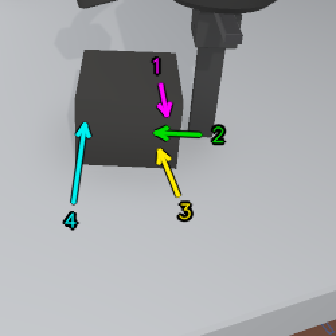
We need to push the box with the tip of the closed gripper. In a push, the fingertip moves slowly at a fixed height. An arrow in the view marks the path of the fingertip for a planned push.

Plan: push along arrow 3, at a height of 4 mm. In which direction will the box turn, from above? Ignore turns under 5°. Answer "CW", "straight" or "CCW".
CCW
